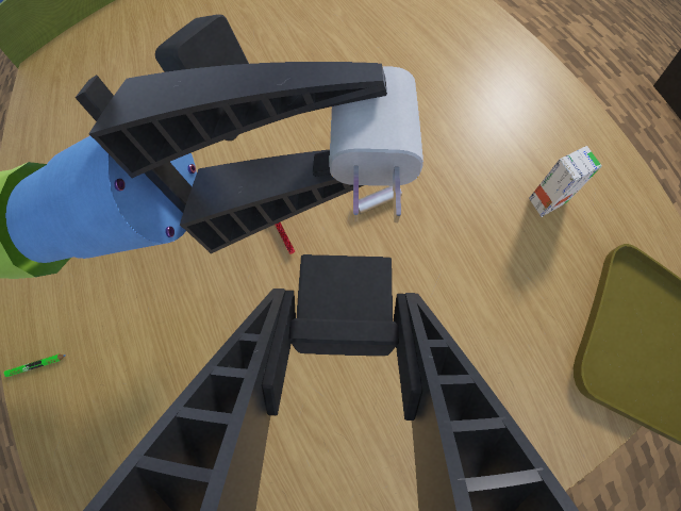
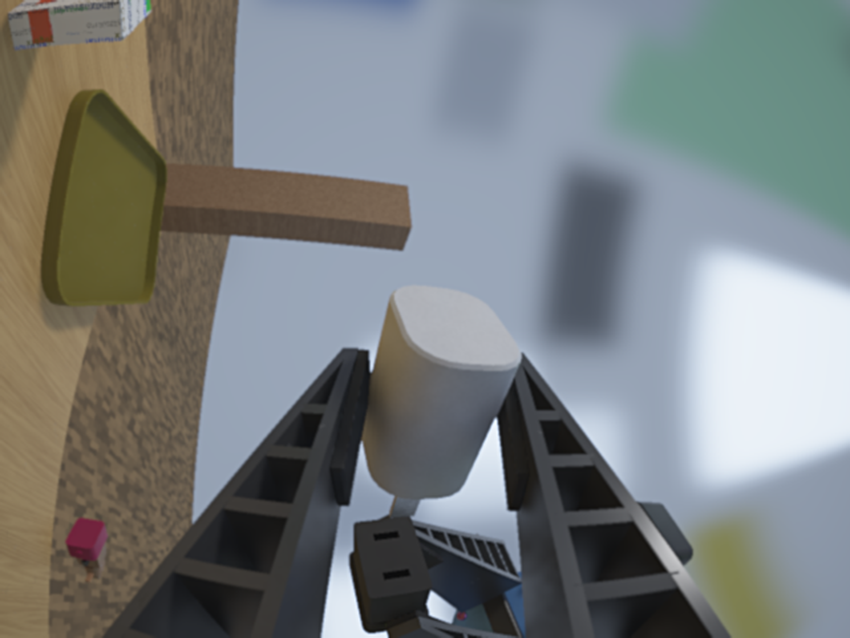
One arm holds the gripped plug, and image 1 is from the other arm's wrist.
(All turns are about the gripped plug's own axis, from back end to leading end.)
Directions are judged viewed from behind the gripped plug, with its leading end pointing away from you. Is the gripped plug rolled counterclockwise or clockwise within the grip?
Counterclockwise
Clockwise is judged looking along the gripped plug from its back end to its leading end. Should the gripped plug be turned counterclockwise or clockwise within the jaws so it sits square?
Clockwise
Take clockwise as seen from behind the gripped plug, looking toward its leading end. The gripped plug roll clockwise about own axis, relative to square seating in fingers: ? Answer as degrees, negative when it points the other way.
-16
